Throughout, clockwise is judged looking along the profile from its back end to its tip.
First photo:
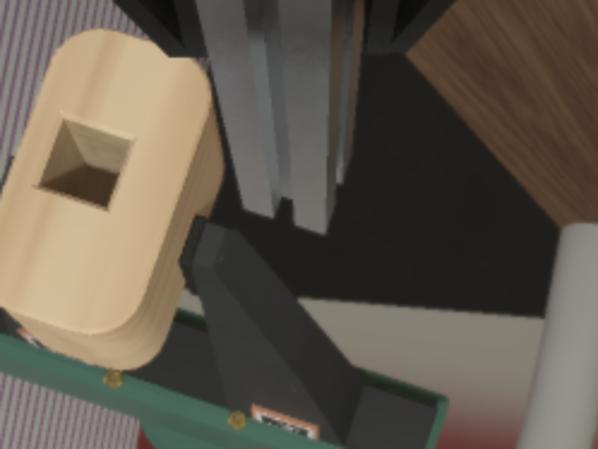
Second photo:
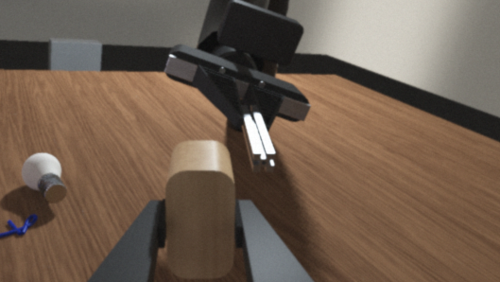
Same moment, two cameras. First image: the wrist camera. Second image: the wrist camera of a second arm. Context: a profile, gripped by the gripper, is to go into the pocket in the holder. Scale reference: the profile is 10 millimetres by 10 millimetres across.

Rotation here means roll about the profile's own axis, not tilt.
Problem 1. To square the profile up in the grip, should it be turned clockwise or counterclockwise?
counterclockwise
